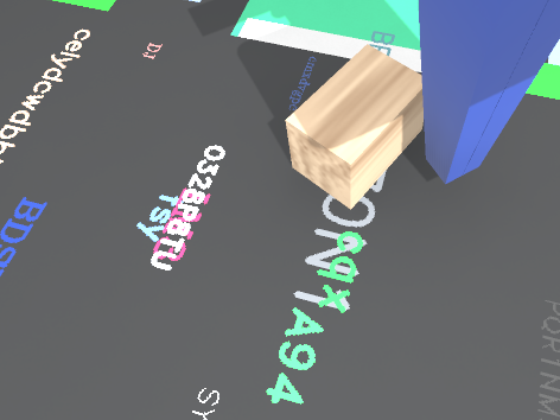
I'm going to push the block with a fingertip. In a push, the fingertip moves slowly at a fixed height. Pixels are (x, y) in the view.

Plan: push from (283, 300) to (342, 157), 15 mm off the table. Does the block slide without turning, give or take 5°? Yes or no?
Yes
